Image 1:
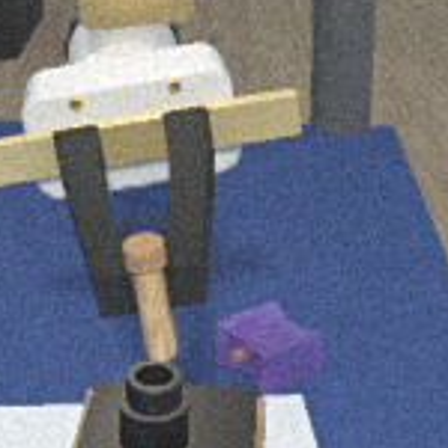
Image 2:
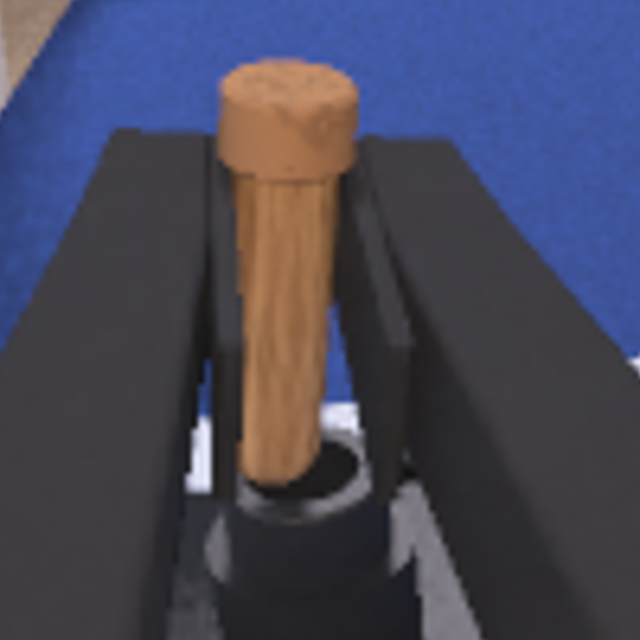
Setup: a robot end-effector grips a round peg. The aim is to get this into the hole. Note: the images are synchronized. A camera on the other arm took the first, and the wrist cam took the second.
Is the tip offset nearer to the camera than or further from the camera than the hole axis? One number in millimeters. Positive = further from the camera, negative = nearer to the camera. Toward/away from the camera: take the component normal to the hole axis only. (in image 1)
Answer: 3.7
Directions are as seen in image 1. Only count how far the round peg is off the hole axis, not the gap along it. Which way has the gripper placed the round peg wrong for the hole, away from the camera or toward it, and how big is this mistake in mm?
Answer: Away from the camera, 3.7 mm.
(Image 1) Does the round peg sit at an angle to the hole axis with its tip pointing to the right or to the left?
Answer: right
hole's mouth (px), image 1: (154, 375)
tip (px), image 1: (163, 360)
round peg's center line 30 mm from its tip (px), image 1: (146, 265)
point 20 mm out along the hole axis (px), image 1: (154, 312)
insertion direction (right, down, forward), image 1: [0.06, 0.86, 0.51]
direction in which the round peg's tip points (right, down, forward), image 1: [0.21, 0.85, 0.49]
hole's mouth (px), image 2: (301, 468)
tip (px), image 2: (268, 474)
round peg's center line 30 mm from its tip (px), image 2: (285, 162)
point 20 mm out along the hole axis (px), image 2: (278, 277)
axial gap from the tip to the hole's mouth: 2.4 mm
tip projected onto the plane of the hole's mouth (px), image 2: (271, 495)
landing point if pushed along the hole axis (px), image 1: (163, 367)
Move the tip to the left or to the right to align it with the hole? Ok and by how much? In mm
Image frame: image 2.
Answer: right, 2.9 mm
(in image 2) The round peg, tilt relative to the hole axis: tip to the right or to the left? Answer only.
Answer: left
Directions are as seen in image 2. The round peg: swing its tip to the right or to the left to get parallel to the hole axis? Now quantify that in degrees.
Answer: right, 9°
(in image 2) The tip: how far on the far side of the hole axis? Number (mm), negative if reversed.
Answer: -3.5
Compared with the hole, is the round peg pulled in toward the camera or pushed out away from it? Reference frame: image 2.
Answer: Pulled in
